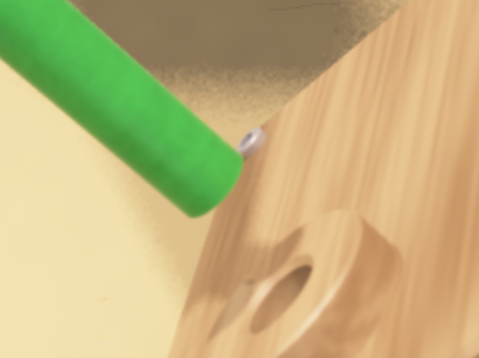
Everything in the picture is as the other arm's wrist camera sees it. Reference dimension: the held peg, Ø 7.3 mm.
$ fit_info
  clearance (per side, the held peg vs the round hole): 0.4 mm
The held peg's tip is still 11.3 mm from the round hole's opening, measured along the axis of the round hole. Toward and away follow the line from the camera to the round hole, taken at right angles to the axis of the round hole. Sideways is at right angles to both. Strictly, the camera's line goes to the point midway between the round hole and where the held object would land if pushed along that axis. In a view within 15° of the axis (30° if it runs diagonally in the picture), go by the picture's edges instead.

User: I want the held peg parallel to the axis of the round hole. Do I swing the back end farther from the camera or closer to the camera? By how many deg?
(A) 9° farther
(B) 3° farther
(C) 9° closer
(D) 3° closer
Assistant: A

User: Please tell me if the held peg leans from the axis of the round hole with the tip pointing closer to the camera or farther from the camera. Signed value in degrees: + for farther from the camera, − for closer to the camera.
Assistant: 9

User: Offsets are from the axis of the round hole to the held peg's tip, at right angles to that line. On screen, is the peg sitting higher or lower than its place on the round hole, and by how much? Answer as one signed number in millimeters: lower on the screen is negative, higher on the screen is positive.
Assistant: +3.8 mm

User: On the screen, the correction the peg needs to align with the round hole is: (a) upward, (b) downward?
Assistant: (b) downward

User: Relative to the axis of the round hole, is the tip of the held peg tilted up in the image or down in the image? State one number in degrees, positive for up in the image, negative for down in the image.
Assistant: 0

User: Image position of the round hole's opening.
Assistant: (275, 295)

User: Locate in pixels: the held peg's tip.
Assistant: (212, 185)

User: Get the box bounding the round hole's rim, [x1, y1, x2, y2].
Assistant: [245, 260, 307, 330]

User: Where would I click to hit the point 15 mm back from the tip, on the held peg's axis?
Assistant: (94, 83)

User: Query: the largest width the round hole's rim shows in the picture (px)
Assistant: 89

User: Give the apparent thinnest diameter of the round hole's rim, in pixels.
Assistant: 30

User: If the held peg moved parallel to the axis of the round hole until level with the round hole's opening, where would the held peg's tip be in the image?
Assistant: (300, 261)
